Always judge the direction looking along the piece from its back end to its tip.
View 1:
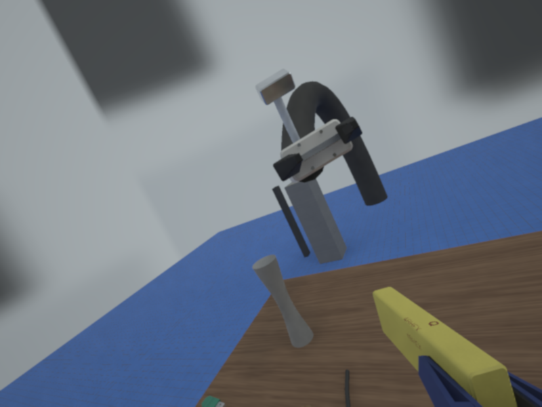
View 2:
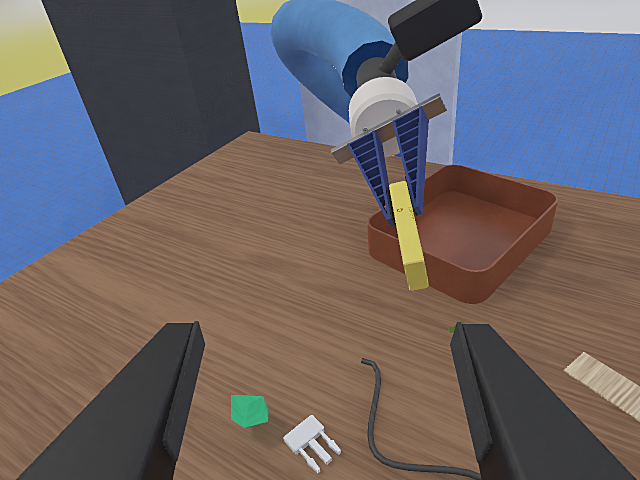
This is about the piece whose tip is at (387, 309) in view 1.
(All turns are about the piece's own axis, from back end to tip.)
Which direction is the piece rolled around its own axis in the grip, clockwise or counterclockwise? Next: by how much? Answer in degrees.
Counterclockwise, 16°
